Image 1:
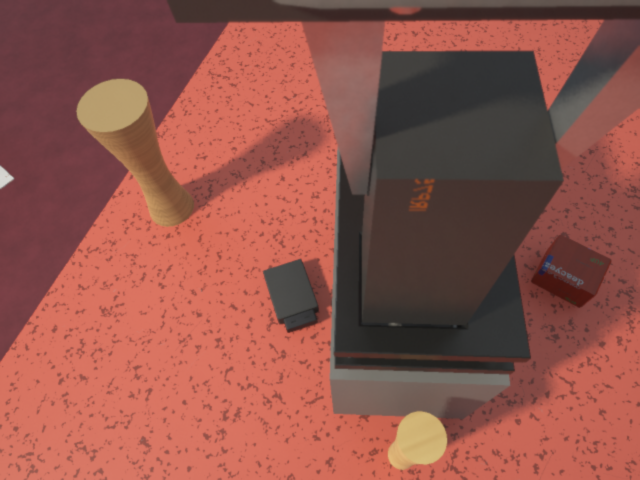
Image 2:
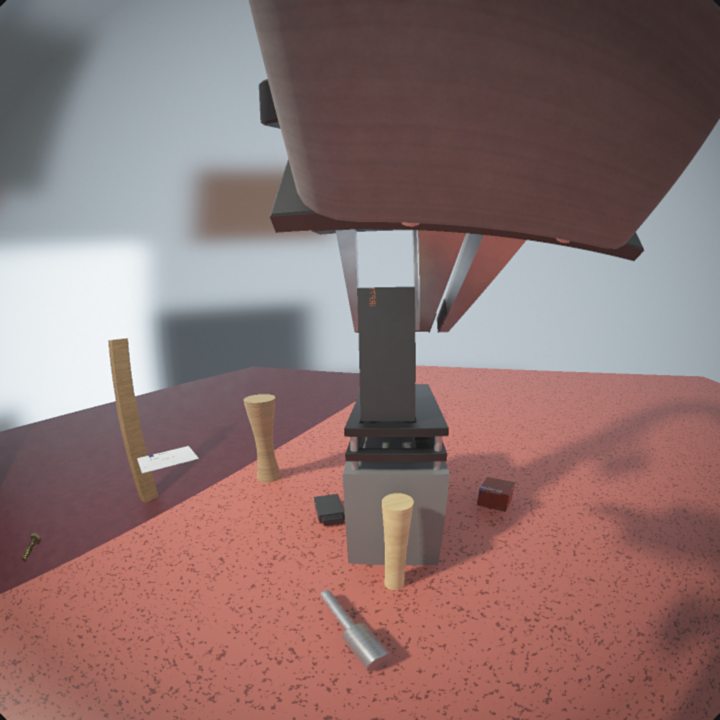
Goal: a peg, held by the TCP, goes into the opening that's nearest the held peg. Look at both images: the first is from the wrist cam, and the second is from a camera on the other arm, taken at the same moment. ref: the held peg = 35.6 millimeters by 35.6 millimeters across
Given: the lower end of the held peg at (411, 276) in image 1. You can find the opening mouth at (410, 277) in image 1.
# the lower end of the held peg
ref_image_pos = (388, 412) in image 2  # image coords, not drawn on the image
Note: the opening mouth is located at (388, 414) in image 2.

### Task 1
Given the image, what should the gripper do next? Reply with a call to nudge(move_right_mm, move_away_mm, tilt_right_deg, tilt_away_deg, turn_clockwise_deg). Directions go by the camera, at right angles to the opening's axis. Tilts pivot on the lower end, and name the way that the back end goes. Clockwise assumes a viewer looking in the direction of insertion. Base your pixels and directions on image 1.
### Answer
nudge(0.0, 0.0, 0, 0, 0)
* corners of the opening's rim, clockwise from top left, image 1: (361, 233), (456, 235), (465, 326), (361, 323)
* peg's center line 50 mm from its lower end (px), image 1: (433, 201)
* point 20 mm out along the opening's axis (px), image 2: (388, 386)
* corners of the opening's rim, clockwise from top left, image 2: (365, 406), (412, 406), (415, 422), (360, 422)
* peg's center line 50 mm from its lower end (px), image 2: (387, 341)
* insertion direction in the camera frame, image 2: [0.03, 0.99, 0.14]
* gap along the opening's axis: 1.2 mm
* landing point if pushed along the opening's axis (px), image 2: (388, 414)
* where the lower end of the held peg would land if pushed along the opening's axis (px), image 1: (410, 277)
